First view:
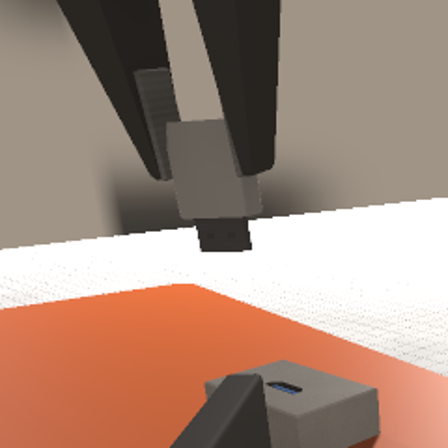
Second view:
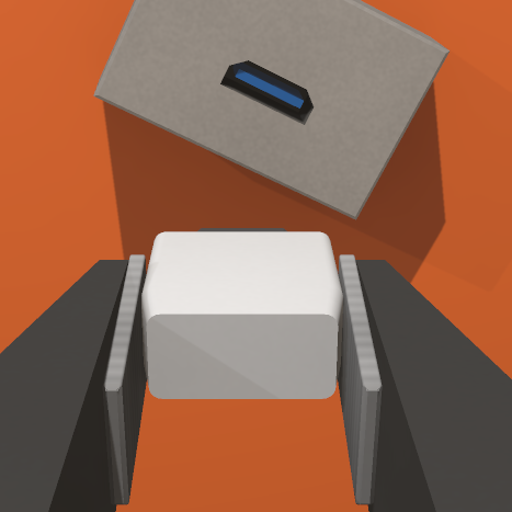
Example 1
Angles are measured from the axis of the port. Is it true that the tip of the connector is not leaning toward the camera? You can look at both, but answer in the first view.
No
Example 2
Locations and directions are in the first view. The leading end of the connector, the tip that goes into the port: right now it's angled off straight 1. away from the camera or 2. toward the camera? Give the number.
2
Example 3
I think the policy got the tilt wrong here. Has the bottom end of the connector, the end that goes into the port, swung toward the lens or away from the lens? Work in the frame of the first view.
toward
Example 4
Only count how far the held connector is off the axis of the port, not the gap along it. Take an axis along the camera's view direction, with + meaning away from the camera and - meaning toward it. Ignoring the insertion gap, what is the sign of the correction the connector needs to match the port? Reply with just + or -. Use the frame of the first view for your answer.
+
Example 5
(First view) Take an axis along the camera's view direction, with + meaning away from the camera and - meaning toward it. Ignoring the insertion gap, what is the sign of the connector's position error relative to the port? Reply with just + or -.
-
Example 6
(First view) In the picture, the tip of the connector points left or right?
right
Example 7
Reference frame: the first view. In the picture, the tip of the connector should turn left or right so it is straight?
left
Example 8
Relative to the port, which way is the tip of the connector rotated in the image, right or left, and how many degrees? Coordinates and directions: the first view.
Right, 2 degrees
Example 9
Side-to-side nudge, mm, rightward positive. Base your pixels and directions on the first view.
10.8 mm
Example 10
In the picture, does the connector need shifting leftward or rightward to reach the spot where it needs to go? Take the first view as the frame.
It needs shifting rightward.
